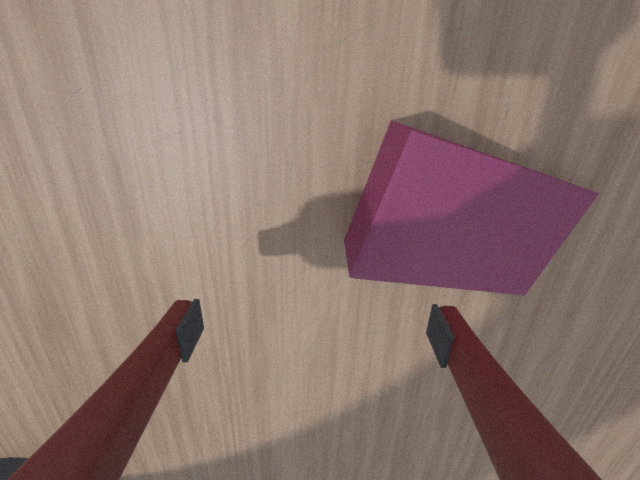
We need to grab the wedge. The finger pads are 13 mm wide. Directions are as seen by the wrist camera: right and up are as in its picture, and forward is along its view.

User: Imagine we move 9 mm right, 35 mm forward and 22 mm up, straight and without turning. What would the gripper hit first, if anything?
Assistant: The wedge
